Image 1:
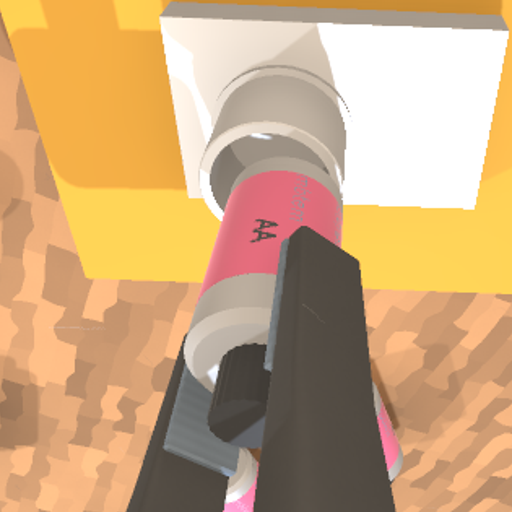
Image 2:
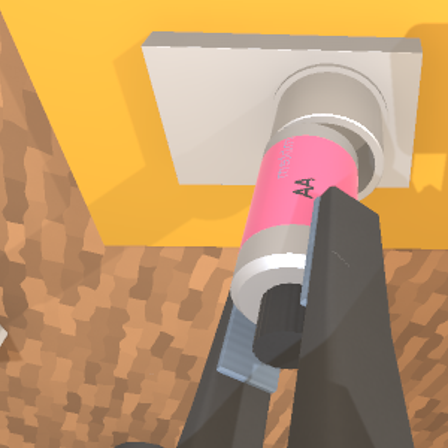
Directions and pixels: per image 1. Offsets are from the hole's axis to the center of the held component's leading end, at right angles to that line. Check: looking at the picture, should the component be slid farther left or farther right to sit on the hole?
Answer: Farther left
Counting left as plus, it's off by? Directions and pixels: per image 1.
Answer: -4.7 mm
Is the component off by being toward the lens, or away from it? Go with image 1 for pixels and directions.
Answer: Away from the lens, 2.2 mm.
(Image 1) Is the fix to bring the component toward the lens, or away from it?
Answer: Toward the lens, 2.2 mm.
